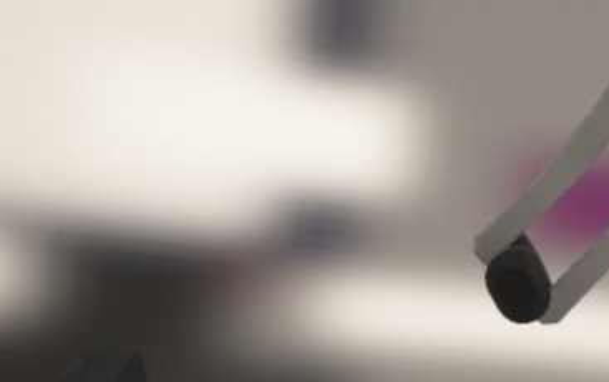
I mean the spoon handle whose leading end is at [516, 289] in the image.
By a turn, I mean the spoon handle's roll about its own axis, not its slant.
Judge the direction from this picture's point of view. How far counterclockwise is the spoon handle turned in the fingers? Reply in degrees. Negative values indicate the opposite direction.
-14
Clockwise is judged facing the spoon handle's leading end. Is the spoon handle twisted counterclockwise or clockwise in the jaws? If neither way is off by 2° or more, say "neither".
Clockwise
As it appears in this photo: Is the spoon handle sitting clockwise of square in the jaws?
Yes
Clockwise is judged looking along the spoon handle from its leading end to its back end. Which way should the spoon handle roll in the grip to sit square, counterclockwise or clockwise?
Counterclockwise
